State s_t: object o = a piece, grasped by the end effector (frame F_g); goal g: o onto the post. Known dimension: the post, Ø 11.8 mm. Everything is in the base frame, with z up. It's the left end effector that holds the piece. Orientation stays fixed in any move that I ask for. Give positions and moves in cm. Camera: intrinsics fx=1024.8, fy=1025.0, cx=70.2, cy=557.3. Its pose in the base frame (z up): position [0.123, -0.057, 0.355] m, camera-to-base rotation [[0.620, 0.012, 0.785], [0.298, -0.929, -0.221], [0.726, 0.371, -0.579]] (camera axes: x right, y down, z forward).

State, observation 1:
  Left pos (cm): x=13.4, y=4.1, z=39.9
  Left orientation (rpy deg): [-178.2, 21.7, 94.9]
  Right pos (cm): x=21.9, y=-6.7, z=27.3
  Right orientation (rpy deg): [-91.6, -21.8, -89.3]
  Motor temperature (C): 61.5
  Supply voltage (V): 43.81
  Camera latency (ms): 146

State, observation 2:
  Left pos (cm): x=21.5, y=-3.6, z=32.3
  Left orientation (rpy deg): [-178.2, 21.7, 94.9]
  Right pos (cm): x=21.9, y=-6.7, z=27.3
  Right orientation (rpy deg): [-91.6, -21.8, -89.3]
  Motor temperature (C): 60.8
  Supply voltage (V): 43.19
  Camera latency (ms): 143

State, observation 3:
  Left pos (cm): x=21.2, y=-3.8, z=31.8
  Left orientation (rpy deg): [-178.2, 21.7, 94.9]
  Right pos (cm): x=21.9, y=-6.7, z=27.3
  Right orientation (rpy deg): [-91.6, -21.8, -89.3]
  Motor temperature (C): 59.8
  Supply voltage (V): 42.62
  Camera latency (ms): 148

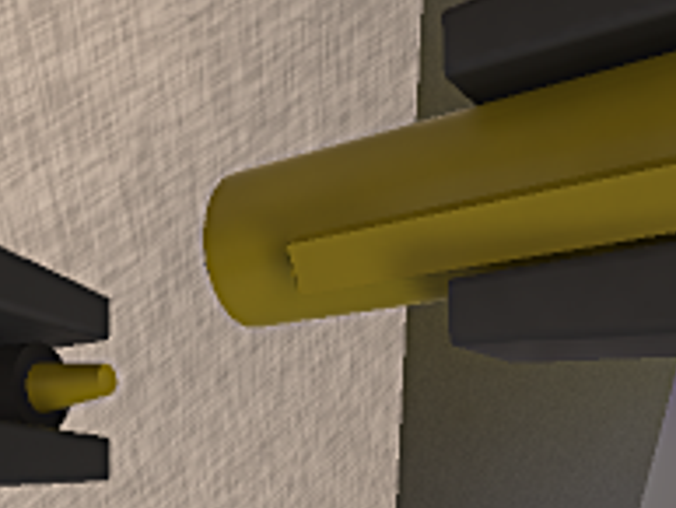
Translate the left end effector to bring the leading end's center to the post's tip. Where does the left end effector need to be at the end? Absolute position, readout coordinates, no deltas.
x=21.1, y=-5.5, z=30.7
